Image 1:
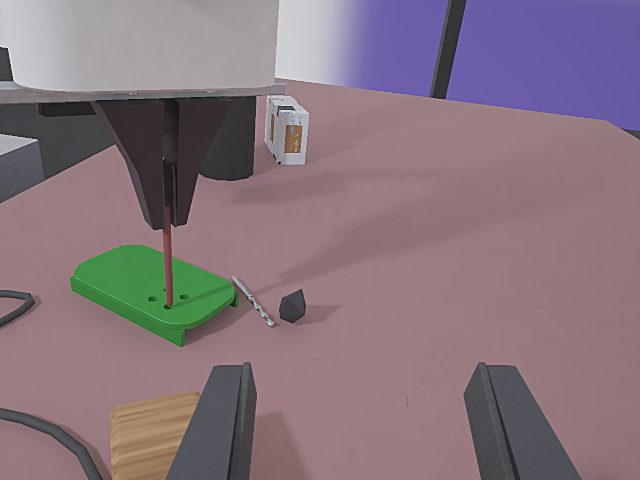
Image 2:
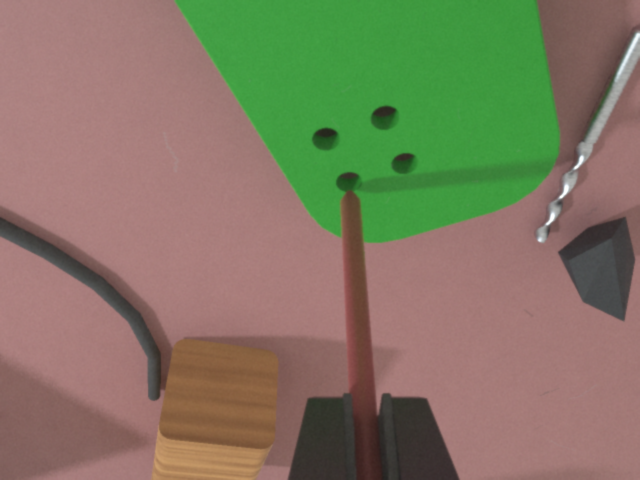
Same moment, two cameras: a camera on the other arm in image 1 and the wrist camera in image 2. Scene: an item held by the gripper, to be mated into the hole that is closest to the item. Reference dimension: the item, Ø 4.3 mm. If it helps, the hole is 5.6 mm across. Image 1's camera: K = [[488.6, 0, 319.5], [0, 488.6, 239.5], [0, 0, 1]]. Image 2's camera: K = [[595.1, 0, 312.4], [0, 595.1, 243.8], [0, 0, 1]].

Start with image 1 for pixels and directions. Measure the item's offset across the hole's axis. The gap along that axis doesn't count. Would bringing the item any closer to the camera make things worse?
Yes

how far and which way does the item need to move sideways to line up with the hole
0.8 mm left

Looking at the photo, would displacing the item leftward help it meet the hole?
Yes
